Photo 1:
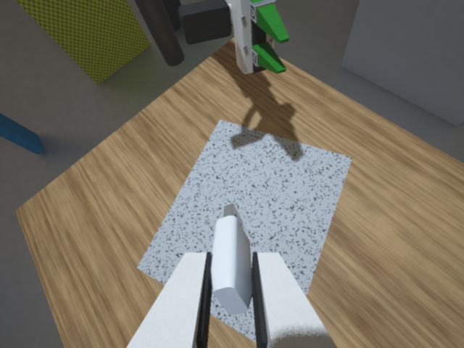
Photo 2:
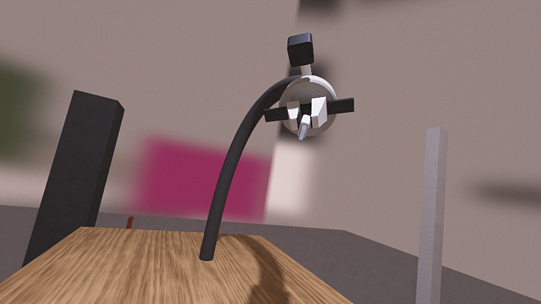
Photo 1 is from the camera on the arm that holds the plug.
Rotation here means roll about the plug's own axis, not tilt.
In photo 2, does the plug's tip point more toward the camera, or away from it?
toward
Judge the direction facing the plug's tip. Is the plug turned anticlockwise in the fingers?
no
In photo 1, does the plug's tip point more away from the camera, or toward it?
away
